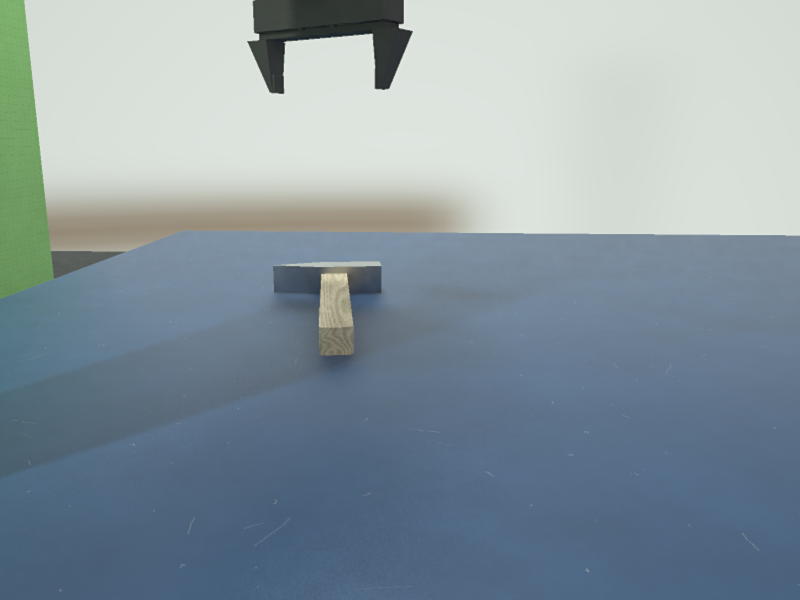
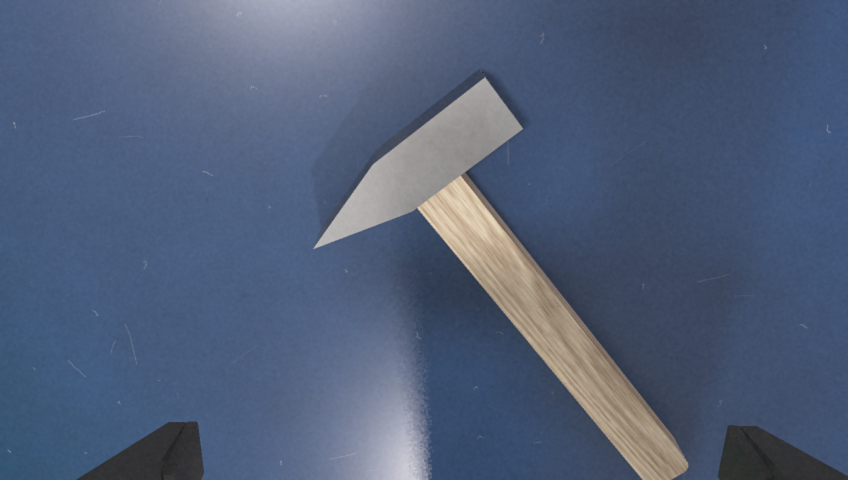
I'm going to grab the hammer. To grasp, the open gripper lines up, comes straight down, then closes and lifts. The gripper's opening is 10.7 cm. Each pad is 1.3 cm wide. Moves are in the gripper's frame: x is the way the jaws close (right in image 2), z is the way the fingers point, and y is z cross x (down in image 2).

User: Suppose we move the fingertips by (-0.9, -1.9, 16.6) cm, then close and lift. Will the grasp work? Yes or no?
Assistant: Yes
